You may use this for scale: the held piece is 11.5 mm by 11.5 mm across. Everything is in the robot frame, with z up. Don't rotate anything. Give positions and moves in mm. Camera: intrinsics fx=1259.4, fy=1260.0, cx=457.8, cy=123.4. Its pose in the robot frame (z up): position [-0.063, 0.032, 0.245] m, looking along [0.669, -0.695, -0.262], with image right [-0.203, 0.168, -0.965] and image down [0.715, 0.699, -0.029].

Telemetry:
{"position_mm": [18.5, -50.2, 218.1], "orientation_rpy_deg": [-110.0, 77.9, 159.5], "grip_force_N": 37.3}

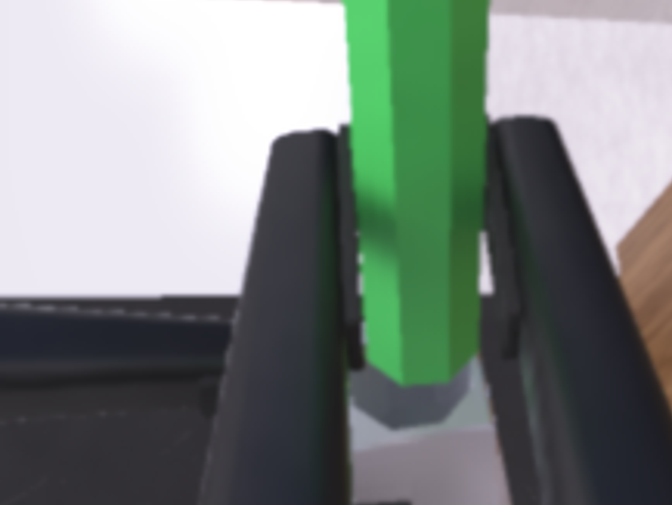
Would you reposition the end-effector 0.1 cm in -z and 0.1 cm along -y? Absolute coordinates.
[18.5, -51.2, 217.1]
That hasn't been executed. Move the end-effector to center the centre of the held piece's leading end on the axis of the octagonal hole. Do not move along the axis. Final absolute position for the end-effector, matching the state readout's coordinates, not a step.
[18.9, -50.2, 219.8]
